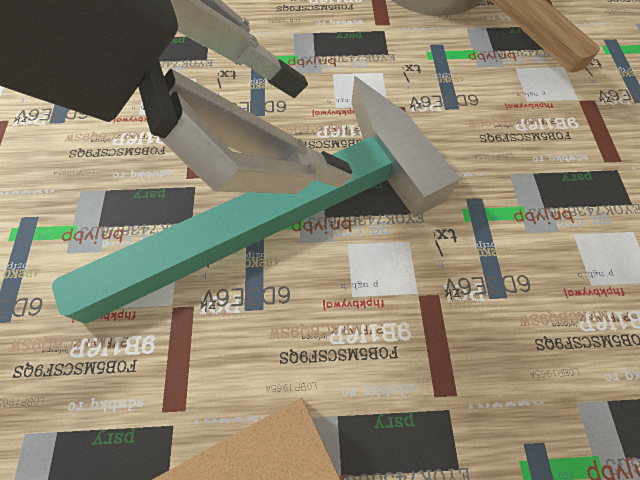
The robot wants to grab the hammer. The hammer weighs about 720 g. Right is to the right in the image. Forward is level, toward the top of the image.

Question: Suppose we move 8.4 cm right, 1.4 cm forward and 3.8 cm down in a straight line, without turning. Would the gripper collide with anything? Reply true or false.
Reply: true
